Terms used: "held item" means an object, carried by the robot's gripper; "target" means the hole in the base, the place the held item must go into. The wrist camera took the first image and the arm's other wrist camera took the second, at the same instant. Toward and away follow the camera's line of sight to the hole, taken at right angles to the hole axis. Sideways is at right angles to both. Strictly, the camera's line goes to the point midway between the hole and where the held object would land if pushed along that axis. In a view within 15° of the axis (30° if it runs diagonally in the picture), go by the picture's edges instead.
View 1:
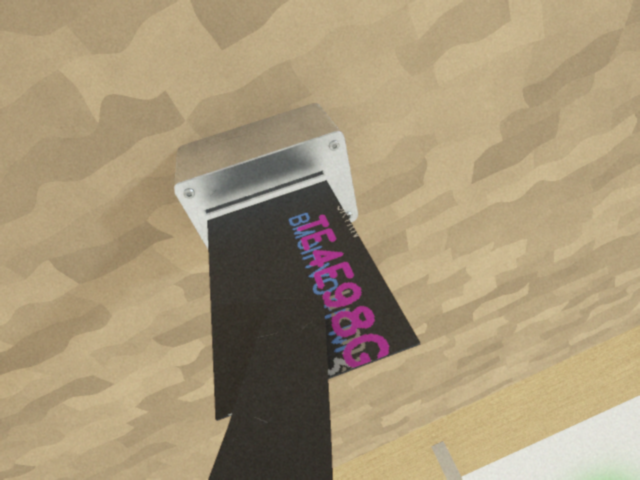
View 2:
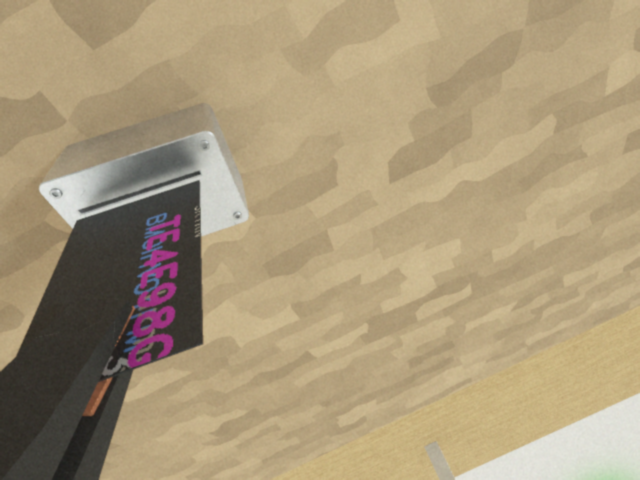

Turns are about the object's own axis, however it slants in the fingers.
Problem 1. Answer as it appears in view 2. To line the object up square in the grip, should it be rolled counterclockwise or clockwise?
Clockwise
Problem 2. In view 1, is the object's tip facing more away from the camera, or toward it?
Away
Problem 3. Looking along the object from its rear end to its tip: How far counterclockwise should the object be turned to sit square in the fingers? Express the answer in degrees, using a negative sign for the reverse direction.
-10
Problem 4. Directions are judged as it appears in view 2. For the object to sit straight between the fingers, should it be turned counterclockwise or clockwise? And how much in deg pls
10° clockwise
